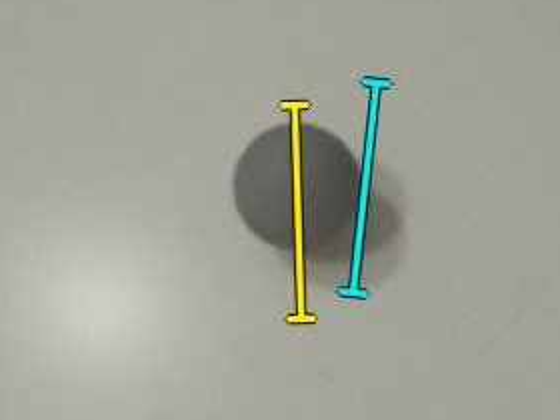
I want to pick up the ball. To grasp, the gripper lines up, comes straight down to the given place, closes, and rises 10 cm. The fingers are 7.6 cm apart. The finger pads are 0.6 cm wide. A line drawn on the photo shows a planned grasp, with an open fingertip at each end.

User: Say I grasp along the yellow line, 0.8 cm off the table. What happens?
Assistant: It's held firmly, and lifts cleanly.
